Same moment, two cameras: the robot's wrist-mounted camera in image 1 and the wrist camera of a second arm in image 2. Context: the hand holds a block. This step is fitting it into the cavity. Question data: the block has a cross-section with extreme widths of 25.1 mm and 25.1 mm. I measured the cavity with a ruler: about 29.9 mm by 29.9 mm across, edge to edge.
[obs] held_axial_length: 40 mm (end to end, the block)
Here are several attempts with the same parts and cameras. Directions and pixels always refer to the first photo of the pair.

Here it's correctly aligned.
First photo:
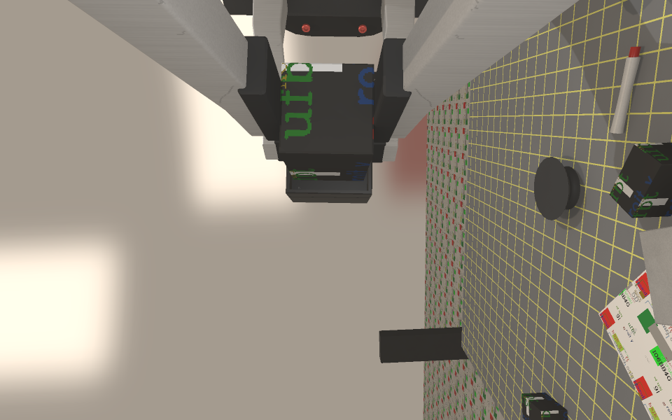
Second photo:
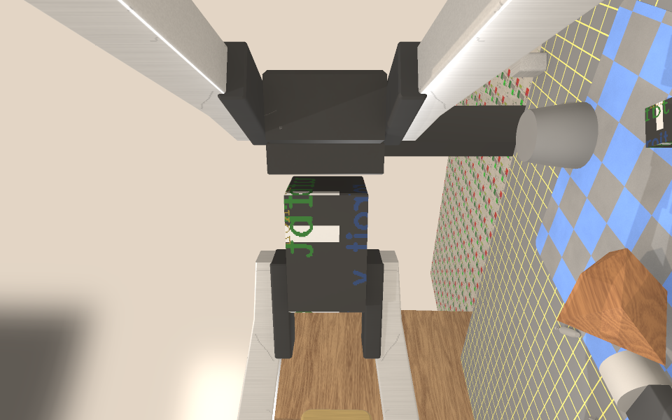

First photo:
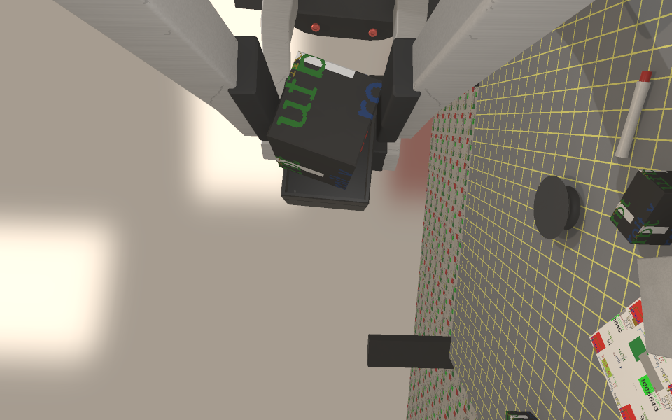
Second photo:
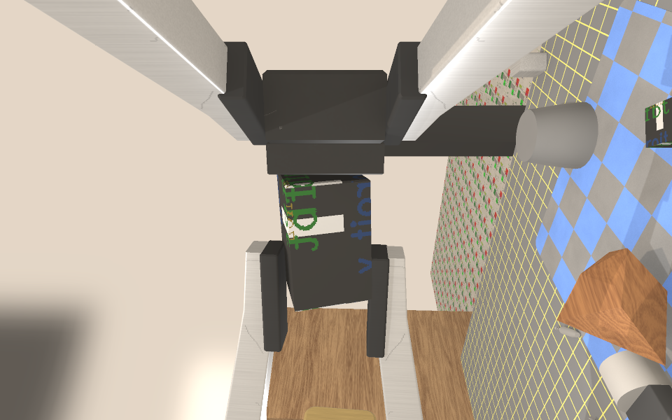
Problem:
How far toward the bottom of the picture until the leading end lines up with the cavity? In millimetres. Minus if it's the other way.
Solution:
3
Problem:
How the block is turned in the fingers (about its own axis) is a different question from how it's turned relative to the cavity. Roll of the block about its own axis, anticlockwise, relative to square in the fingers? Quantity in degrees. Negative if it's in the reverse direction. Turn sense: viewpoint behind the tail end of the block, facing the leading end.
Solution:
-18
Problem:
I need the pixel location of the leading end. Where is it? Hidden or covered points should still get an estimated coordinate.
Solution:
[323, 146]
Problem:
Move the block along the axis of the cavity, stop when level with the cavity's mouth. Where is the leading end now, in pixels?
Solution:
[324, 148]

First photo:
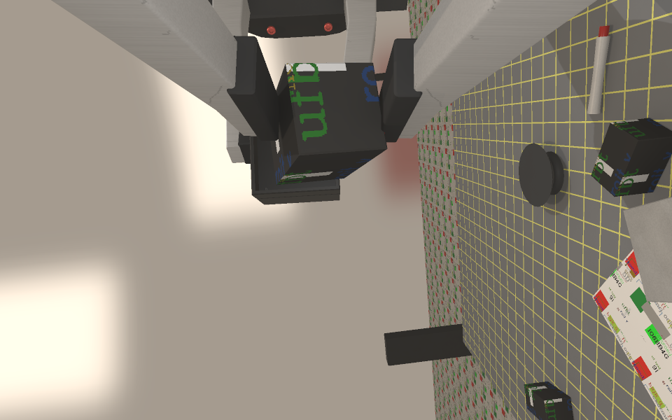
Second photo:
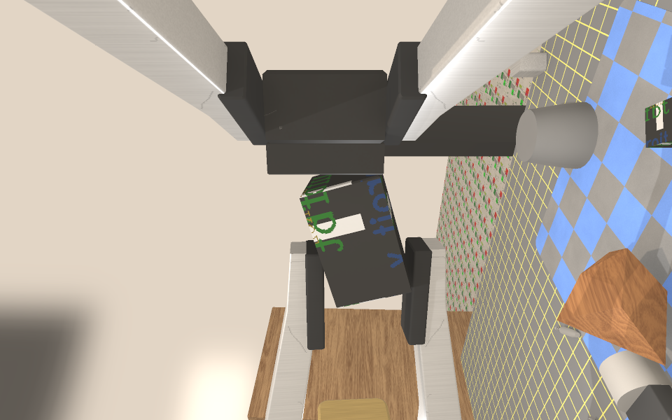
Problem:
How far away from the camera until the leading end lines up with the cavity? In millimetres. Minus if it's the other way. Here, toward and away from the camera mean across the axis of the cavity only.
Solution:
2
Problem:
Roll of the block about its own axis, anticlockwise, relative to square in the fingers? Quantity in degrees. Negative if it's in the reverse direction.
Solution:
10
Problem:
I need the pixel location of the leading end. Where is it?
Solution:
[305, 148]
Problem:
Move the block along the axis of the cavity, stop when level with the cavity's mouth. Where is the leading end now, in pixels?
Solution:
[306, 151]
